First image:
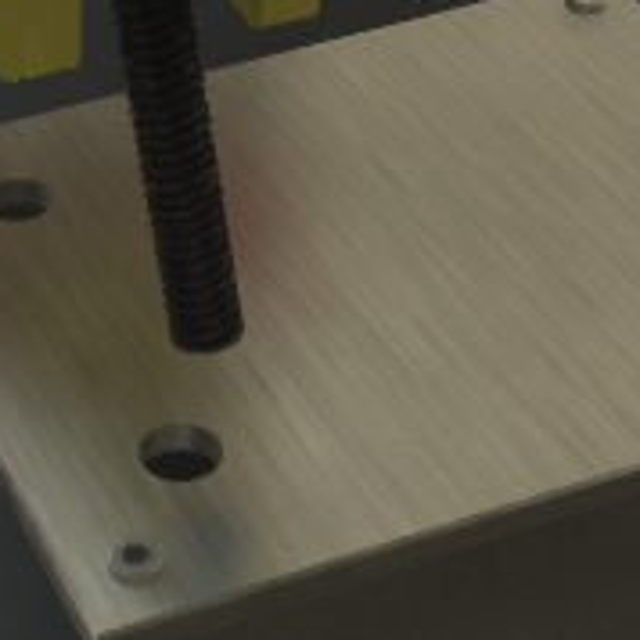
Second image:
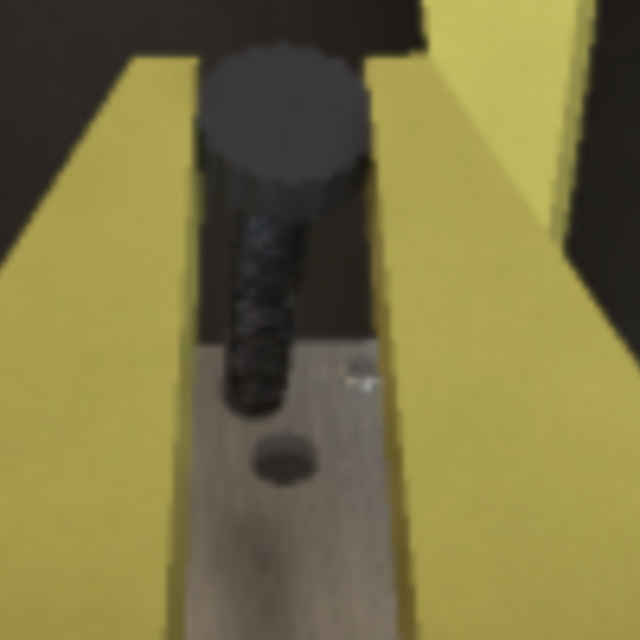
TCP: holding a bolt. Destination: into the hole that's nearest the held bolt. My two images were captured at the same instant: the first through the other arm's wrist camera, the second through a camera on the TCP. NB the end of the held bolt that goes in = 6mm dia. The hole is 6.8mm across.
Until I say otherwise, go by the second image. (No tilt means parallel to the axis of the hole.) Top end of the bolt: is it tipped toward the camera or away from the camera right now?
toward

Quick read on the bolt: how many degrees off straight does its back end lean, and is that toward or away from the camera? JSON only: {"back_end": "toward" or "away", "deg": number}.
{"back_end": "toward", "deg": 9}

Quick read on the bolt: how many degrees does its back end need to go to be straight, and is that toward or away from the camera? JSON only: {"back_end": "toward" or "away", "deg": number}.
{"back_end": "away", "deg": 9}

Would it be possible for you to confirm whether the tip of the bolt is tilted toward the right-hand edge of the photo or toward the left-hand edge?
It is tilted toward the left-hand edge.

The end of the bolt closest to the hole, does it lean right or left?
It leans left.

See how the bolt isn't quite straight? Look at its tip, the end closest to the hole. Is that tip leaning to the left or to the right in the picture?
Left

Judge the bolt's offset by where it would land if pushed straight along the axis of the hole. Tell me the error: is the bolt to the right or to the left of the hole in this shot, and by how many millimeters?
To the left, 3 millimeters

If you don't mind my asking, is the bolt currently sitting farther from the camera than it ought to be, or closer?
closer
